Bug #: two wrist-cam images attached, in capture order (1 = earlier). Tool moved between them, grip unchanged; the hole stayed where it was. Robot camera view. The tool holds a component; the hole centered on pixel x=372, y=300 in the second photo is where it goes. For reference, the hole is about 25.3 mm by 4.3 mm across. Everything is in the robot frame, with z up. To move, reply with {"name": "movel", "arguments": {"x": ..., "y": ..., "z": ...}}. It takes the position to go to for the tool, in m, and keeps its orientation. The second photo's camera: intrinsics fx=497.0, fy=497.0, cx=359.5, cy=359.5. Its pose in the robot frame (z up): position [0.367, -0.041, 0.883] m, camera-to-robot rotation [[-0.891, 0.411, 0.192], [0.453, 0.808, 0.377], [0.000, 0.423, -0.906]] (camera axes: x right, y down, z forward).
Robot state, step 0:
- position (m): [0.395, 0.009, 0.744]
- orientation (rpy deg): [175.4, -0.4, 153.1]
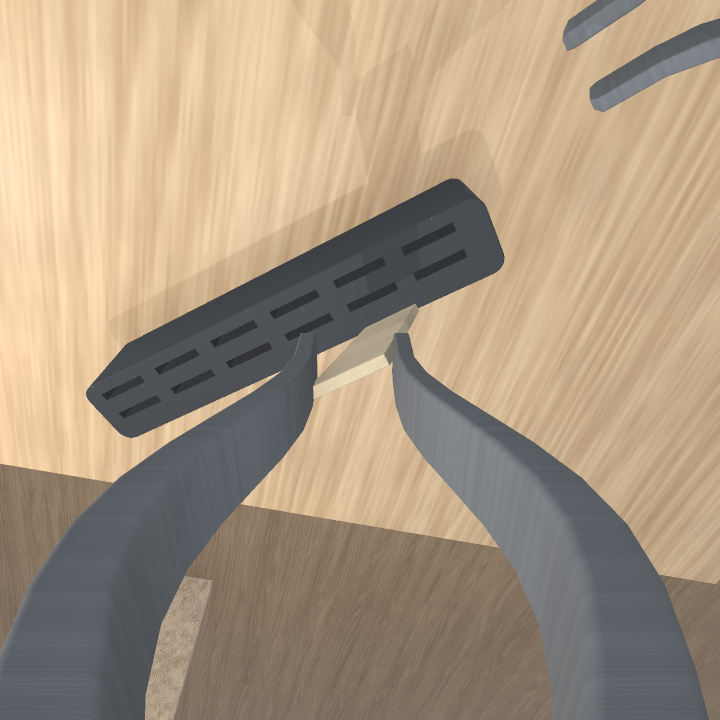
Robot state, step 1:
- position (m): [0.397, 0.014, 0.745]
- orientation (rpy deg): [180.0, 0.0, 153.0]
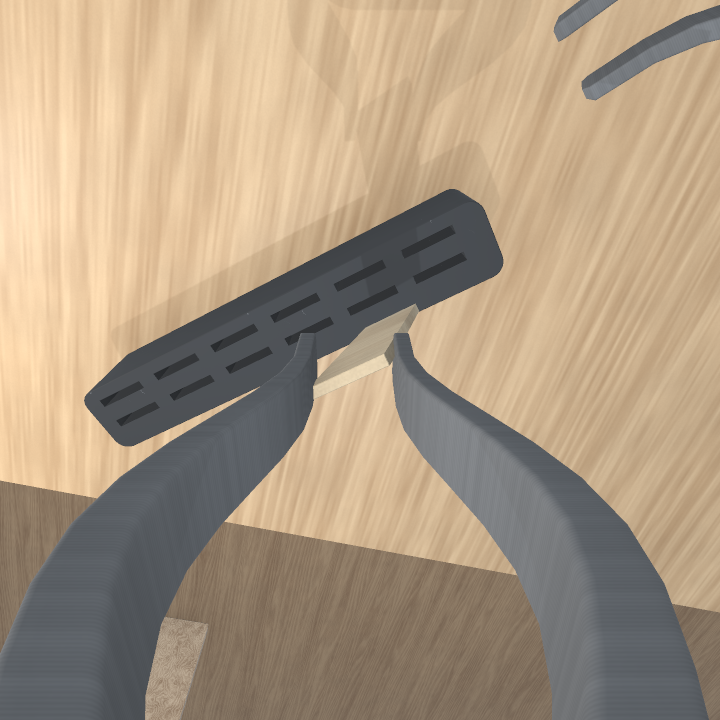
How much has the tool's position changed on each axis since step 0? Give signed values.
[0.002, 0.005, 0.001]

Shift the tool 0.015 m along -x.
{"name": "movel", "arguments": {"x": 0.382, "y": 0.014, "z": 0.745}}

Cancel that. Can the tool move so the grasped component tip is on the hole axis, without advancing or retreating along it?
{"name": "movel", "arguments": {"x": 0.403, "y": 0.009, "z": 0.745}}
